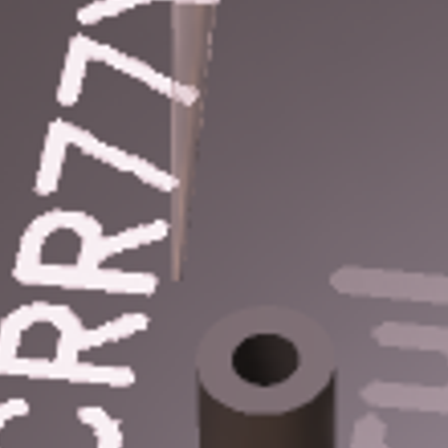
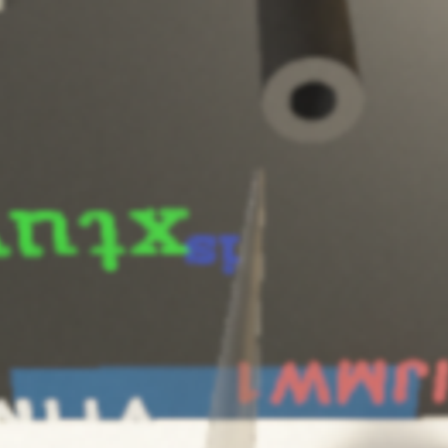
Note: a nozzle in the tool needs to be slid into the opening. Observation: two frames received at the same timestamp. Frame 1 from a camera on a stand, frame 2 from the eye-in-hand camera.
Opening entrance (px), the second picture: (312, 101)
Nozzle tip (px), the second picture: (259, 172)

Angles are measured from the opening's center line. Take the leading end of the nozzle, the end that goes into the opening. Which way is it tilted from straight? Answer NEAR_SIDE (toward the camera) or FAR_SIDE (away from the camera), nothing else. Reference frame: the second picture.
FAR_SIDE

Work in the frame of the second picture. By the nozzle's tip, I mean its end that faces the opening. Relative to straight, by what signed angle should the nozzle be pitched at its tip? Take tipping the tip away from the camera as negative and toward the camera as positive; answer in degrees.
+4°
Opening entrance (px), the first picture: (265, 359)
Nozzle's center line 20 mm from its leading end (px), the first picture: (187, 110)
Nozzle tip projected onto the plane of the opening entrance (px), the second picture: (259, 161)
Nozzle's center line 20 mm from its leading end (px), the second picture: (248, 273)
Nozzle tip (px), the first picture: (176, 277)

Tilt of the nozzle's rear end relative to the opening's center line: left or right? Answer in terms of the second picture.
Left

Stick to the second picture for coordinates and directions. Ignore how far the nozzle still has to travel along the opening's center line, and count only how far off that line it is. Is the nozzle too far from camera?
Yes
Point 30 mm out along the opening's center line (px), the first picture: (259, 128)
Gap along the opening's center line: 2.2 mm
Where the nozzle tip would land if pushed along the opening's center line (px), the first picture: (177, 294)
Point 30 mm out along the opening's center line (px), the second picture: (332, 266)

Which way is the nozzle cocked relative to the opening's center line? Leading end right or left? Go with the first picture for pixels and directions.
Left

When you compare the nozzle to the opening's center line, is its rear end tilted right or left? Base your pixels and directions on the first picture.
Right
